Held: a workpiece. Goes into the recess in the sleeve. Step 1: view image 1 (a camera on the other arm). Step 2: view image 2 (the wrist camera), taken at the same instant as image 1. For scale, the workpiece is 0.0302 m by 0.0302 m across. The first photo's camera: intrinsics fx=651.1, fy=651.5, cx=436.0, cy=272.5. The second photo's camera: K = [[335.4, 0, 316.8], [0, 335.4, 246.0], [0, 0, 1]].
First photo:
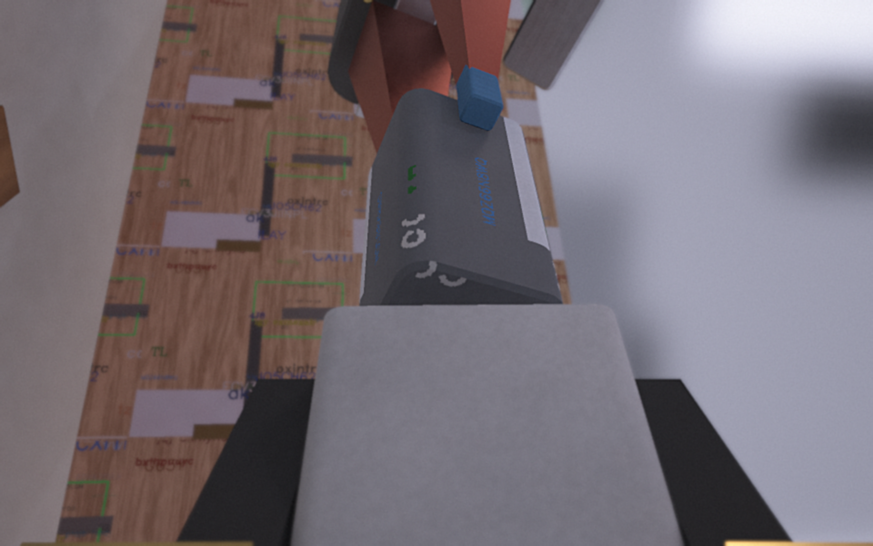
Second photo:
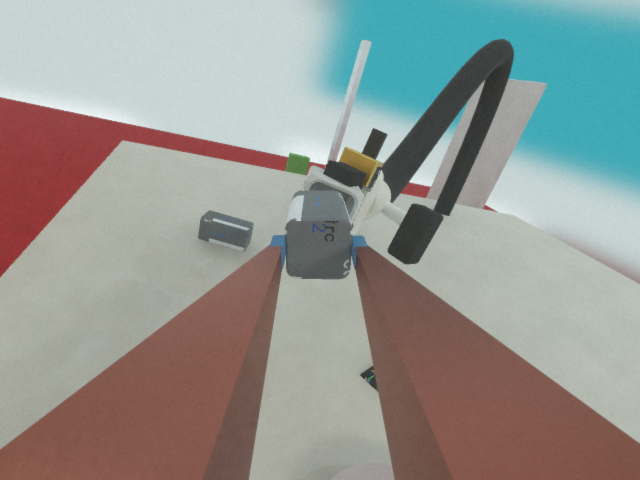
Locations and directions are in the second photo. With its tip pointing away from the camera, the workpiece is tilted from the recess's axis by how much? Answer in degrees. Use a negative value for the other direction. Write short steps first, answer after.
If it were straight, the workpiece would be seen about 16° from end-on
It's seen about 17° from end-on
Its tail end leans 17 - 16 = 1° away from the camera, so its tip points towards the camera
So: -1
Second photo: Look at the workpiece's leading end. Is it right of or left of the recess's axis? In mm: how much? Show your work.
Tip at (317, 214), recess at (326, 210)
Gap along the axis ≈ 15.6 mm
Pushed straight in, it lands at (317, 208)
Its miss has a component of 8.4 px left
Scale that way ≈ 1.53 px/mm
Offset = 8.4 / 1.53 = 5.5 mm
So: left, 5.5 mm
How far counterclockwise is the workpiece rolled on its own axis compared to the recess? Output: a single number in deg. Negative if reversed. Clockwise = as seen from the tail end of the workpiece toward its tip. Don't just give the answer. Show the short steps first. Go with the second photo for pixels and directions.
Across its tip, its midline runs from (294, 214) to (340, 214)
Matched to the recess, that would run from (296, 206) to (338, 223)
So it's rolled about 22° counterclockwise
So: 22
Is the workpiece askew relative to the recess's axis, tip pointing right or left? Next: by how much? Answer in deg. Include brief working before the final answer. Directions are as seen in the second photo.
Tip at (317, 214)
50 mm back along its center line: (318, 245)
If it were straight, that would be at (317, 243)
The difference has a component of 1.3 px right
At about 2.12 px/mm, that's 1.3 / 2.12 = 0.6 mm
Its tail end leans asin(0.6 / 50) = 1° that way, so its tip points left
So: left, 1 deg
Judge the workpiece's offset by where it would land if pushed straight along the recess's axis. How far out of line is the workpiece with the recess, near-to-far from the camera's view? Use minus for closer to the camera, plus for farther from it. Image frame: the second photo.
-2.1 mm
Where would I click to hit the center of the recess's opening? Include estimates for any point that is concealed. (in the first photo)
(465, 392)
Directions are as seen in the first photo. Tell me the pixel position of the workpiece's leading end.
(457, 339)
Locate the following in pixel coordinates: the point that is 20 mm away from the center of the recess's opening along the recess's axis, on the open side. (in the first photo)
(459, 297)
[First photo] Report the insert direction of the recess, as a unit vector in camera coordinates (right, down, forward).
[0.02, 0.68, -0.73]
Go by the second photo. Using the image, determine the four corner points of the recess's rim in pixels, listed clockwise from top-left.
(313, 179), (357, 198), (338, 240), (295, 223)
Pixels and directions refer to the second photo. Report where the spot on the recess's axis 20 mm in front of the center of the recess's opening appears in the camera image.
(326, 219)
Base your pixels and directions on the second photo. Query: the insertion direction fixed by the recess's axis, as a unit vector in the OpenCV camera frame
[0.01, -0.36, 0.93]
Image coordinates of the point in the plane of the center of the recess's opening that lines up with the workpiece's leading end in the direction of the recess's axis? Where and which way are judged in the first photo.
(461, 415)
